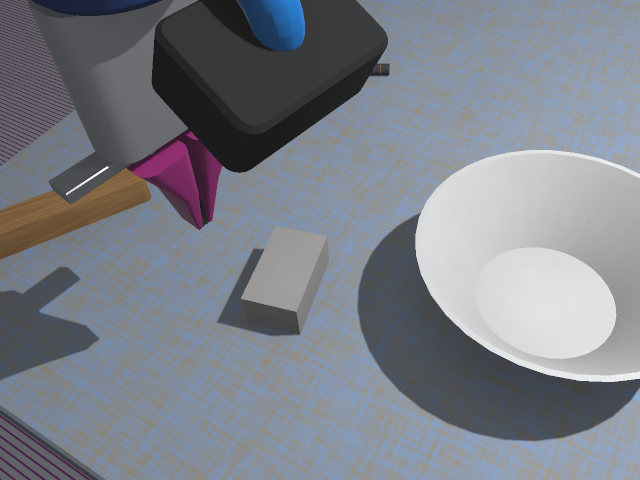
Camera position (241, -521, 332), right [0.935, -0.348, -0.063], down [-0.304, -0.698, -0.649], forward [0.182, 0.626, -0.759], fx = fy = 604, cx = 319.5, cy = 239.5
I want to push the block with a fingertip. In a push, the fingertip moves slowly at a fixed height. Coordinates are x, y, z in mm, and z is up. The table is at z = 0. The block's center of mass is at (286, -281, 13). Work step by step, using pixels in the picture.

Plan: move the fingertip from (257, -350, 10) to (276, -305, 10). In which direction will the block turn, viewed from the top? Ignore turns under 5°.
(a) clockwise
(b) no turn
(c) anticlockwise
Center of mass: (287, 278)
Path: (277, 383) to (284, 314)
The line of the push goes through the center of mass.
That leaves almost no lever to turn it.
Answer: b
